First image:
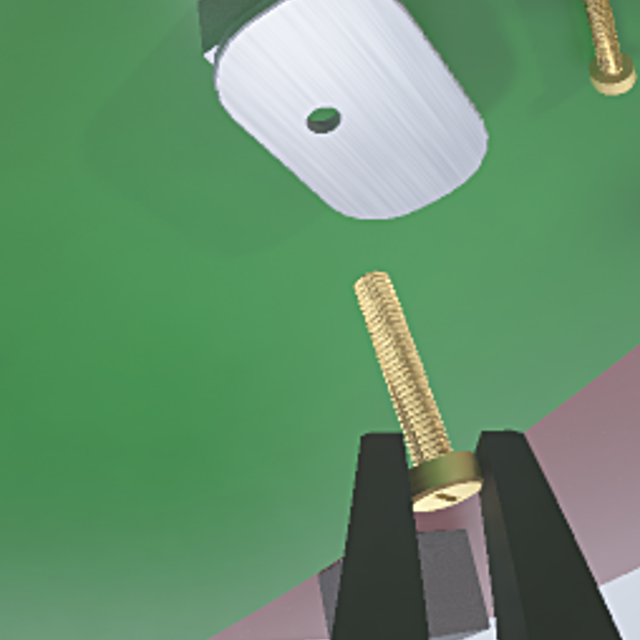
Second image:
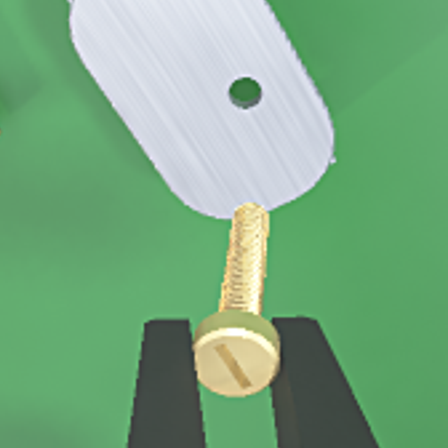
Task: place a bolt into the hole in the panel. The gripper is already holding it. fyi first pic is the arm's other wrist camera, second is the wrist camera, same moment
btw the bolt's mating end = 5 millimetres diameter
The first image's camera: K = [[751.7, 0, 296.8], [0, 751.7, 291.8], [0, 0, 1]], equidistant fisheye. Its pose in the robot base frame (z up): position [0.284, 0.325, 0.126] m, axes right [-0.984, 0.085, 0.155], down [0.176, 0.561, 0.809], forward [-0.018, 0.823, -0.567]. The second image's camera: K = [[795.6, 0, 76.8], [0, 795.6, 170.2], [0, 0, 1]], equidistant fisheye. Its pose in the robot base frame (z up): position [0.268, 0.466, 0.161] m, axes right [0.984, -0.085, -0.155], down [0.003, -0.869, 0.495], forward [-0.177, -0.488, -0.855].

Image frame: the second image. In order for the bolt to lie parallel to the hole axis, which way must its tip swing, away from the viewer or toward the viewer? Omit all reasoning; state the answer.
Toward
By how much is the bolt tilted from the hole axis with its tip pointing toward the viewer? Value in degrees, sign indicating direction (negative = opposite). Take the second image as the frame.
-3
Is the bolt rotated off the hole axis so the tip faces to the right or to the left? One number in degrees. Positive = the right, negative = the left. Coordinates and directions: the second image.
5
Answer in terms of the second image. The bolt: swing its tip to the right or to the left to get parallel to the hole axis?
Left
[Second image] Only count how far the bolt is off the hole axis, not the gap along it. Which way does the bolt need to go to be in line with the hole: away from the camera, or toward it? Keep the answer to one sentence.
It needs to go toward the camera.
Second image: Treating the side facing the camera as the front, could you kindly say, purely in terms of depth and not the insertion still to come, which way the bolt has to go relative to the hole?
Toward the front
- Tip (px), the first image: (371, 281)
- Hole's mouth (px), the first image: (323, 120)
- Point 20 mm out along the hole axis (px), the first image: (348, 210)
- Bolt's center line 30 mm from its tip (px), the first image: (445, 492)
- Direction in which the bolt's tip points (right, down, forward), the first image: [-0.24, -0.81, 0.53]
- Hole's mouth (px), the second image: (245, 93)
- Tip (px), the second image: (250, 217)
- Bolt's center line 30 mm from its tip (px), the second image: (234, 362)
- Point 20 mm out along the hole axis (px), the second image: (249, 147)
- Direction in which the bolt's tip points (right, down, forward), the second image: [0.24, -0.46, 0.86]
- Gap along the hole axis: 35.0 mm
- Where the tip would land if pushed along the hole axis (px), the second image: (244, 107)
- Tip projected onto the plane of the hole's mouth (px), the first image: (324, 107)
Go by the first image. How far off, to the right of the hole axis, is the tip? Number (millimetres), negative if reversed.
0.6
